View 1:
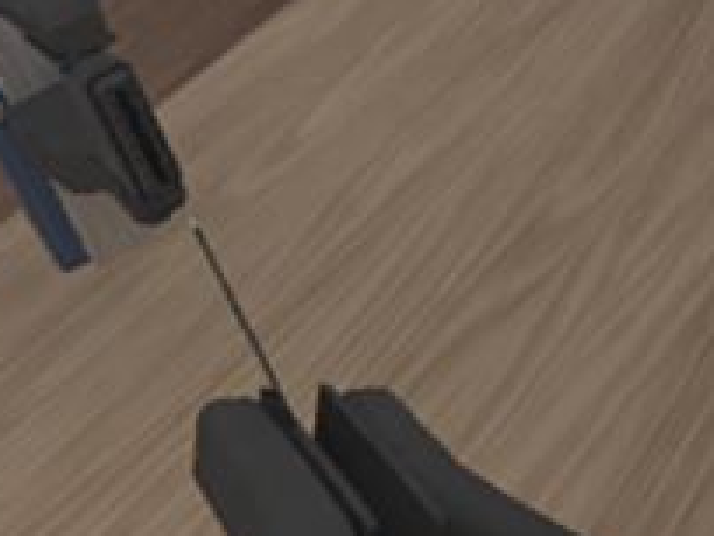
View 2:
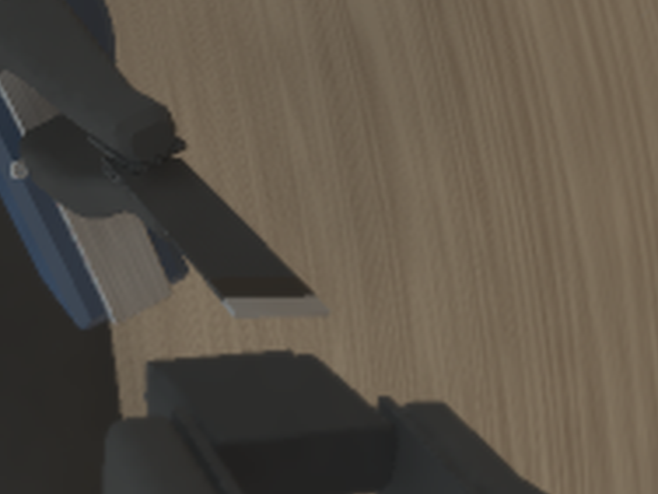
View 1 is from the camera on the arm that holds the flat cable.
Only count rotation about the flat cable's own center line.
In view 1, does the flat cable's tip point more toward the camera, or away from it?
away
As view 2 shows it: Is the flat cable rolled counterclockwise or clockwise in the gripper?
clockwise
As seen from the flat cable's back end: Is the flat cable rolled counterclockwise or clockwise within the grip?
counterclockwise
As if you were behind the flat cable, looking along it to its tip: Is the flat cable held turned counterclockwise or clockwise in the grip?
counterclockwise
